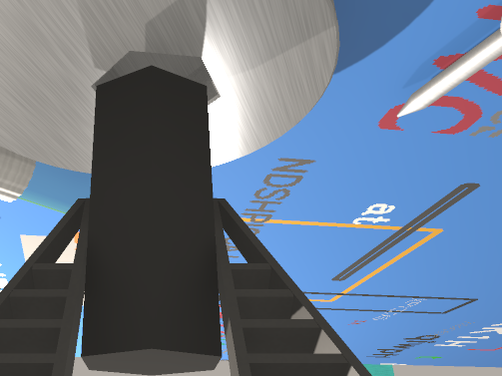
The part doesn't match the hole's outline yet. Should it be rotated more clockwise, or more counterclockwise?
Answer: It should be rotated more counterclockwise.
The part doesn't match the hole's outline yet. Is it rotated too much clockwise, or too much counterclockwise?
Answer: It's rotated too much clockwise.
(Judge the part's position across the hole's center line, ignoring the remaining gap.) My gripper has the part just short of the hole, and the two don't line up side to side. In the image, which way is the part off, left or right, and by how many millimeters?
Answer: Left, 1 mm
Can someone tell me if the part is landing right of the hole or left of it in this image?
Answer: It's landing left of it.
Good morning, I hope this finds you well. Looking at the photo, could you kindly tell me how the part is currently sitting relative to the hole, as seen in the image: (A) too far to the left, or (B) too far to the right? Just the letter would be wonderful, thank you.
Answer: A
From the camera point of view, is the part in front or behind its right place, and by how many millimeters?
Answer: In front, 5 mm
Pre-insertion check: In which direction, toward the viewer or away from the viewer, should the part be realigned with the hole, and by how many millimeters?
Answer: Away from the viewer, 5 mm
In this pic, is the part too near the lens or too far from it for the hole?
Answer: Too near
